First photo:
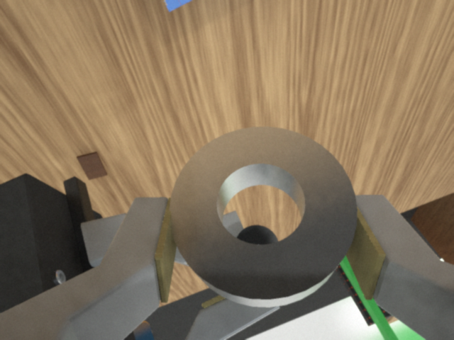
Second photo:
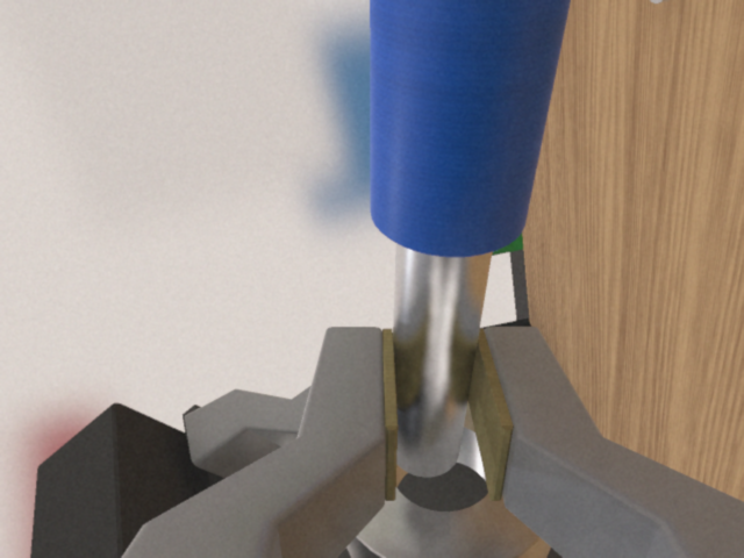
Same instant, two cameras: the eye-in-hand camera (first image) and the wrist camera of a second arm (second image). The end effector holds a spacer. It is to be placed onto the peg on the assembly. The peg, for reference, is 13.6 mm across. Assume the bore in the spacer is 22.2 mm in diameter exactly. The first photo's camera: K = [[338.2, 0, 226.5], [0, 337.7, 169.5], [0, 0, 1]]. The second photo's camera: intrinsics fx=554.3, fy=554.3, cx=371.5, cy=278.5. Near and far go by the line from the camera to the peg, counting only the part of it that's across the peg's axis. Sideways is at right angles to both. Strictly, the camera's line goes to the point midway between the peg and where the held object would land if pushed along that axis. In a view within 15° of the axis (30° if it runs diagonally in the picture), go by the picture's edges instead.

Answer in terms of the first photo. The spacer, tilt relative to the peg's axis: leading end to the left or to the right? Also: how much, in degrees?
7° right

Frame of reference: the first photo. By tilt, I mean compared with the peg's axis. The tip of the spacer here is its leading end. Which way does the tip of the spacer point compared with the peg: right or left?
Right
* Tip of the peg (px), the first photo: (257, 246)
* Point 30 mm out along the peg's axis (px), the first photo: (268, 214)

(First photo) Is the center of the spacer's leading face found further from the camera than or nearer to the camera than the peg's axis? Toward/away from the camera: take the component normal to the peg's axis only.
Further

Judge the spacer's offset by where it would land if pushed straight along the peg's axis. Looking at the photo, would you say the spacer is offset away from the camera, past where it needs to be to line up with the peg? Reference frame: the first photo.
Yes
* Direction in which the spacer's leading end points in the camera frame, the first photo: [0.11, 0.49, 0.87]
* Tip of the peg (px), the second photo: (424, 445)
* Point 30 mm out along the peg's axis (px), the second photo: (416, 524)
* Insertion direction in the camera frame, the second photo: [0.00, -0.79, -0.62]
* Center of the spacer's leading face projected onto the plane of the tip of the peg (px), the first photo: (258, 229)
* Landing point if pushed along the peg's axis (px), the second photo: (446, 434)
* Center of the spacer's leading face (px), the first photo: (261, 219)
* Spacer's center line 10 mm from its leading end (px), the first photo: (260, 205)
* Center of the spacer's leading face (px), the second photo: (442, 463)

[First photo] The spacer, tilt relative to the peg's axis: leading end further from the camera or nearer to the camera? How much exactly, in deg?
0°
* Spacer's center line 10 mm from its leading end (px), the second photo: (443, 493)

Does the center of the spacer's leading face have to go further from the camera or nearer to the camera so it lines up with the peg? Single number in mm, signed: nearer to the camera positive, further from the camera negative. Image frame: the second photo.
3

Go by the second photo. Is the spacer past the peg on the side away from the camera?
Yes

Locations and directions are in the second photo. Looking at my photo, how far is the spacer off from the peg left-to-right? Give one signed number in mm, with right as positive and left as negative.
+4 mm

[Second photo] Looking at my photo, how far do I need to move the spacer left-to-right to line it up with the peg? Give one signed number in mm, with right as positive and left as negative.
-4 mm
